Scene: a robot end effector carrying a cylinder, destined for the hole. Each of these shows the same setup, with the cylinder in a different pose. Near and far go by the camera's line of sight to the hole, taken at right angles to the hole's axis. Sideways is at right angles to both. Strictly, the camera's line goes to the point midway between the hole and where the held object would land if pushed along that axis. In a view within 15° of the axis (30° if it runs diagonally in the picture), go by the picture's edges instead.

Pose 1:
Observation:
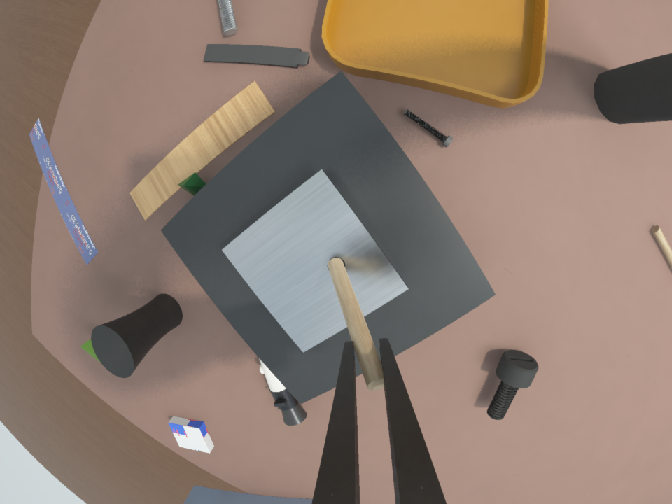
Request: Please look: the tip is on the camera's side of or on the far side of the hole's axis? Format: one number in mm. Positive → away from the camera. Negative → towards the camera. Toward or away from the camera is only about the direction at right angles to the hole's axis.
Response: -1.3
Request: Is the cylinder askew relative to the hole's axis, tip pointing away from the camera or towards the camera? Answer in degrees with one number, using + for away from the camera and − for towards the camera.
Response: -11.5
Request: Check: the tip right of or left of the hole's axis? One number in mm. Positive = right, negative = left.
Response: -1.0
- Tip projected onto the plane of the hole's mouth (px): (335, 262)

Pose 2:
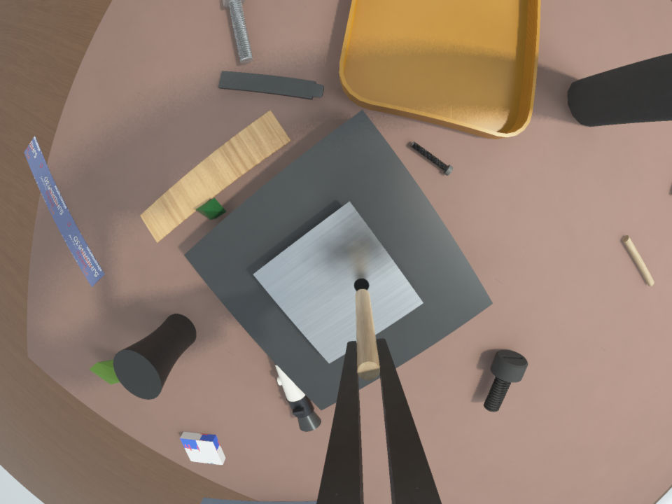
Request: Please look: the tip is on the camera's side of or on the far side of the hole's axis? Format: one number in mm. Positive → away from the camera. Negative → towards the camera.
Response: 0.0
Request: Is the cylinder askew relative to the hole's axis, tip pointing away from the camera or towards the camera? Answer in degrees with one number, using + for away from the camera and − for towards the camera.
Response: 0.0
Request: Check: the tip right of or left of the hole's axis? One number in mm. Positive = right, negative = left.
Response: 0.0
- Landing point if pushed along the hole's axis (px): (361, 285)

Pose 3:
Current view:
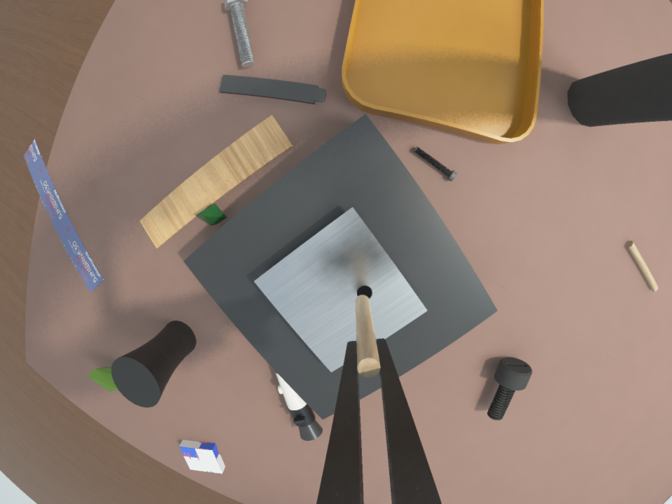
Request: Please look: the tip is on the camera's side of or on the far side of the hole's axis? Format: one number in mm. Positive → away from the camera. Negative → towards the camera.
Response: 0.8
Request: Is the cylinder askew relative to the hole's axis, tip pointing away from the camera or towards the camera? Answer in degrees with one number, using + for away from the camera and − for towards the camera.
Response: 2.6
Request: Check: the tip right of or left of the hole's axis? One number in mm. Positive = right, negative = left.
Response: -1.7
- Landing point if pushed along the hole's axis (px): (361, 294)
